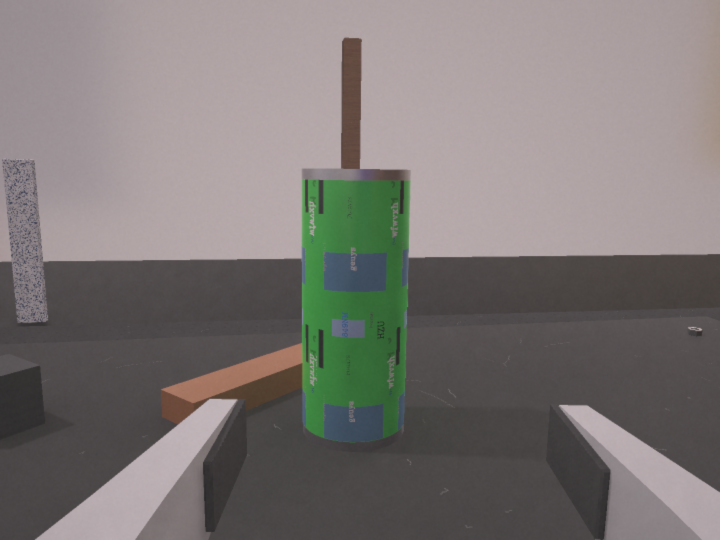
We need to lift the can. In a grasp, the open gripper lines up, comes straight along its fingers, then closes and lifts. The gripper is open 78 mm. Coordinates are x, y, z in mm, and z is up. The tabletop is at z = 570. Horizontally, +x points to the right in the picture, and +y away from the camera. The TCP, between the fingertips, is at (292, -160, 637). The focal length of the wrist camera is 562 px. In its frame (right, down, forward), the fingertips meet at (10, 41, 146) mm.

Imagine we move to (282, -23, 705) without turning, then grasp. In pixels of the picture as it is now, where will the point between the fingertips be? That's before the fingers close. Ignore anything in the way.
(362, 166)

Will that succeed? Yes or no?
Yes

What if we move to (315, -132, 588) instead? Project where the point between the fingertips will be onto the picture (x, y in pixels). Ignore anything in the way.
(460, 533)

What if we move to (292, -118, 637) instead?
(388, 372)

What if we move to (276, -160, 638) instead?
(338, 426)

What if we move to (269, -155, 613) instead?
(312, 499)

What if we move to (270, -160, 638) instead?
(314, 426)

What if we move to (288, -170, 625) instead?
(382, 492)

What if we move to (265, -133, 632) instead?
(306, 403)
